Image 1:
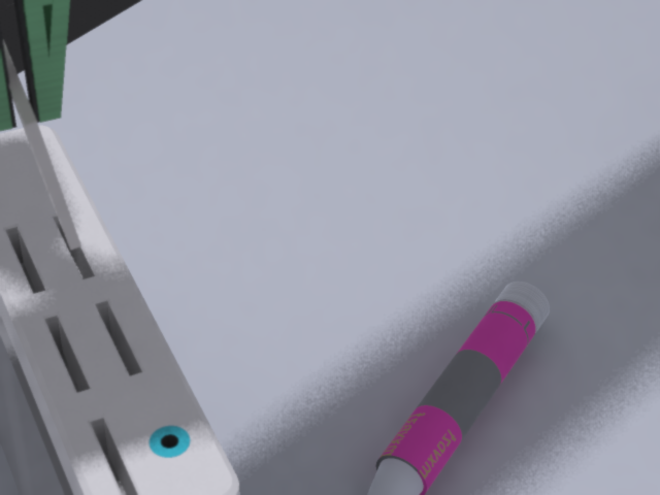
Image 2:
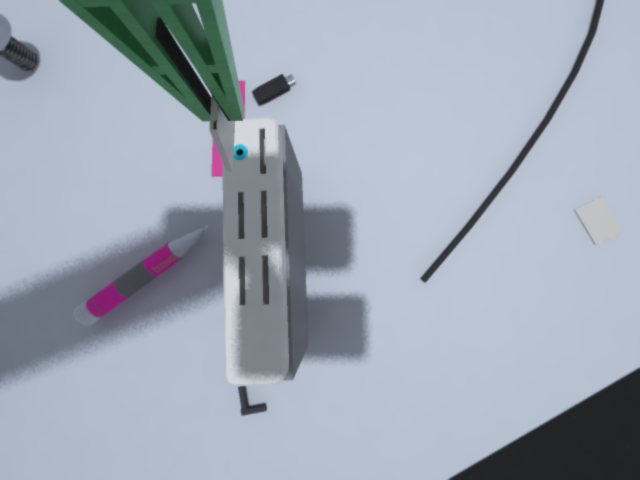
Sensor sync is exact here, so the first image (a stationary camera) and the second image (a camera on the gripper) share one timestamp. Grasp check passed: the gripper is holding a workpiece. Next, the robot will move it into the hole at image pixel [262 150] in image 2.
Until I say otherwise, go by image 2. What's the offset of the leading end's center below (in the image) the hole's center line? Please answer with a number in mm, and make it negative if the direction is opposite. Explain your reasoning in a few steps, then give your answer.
Leading end at x=231, y=141, hole at x=262, y=150
Gap along the axis ≈ 56.5 mm
Pushed straight in, it lands at x=263, y=182
Its miss has a component of 31.5 px down in the image
Scale that way ≈ 1.84 px/mm
Offset = 31.5 / 1.84 = 17.1 mm
Answer: 17.1
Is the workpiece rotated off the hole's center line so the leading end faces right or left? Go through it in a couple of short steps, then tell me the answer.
Leading end at x=231, y=141
20 mm back along its center line: x=222, y=112
If it were straight, that would be at x=212, y=116
The difference has a component of 10.0 px right
At about 3.16 px/mm, that's 10.0 / 3.16 = 3.2 mm
Its rear end leans asin(3.2 / 20) = 9° that way, so its leading end points left
Answer: left
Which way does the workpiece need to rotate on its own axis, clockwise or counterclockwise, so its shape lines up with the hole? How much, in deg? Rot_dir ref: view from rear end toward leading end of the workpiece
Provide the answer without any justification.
counterclockwise, 3 degrees
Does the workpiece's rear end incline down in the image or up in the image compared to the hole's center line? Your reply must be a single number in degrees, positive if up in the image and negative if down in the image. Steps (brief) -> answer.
Leading end at x=231, y=141
20 mm back along its center line: x=222, y=112
If it were straight, that would be at x=212, y=116
The difference has a component of 4.0 px up in the image
At about 3.06 px/mm, that's 4.0 / 3.06 = 1.3 mm
Its rear end leans asin(1.3 / 20) = 4° that way, so its leading end points down in the image
Answer: 4
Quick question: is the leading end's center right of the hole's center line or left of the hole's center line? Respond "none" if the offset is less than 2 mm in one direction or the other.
none
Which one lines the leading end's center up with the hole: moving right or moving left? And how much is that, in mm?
left, 1.2 mm
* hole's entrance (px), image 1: x=115, y=459
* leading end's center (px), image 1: x=59, y=206
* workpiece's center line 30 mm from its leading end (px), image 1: x=16, y=89
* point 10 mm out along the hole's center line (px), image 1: x=111, y=428
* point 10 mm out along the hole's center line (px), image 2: x=258, y=143
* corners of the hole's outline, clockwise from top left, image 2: x=259, y=128, x=264, y=128, x=265, y=173, x=260, y=173
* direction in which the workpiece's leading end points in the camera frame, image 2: [-0.11, 0.18, 0.98]
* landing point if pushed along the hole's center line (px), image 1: x=87, y=403
